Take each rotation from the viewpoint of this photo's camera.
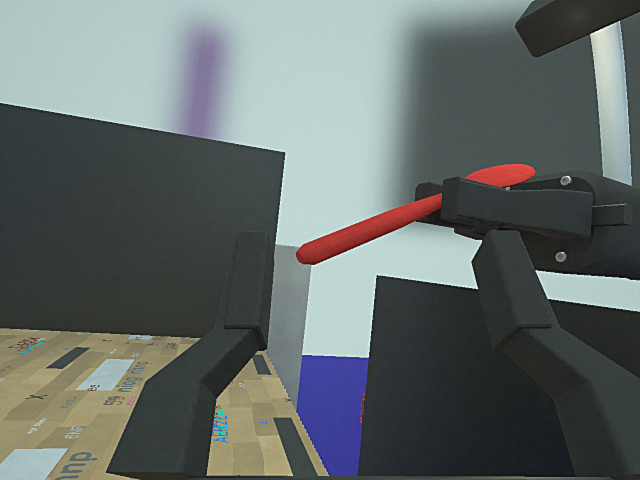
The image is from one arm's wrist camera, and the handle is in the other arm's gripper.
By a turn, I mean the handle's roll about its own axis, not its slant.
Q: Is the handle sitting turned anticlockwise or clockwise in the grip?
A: clockwise
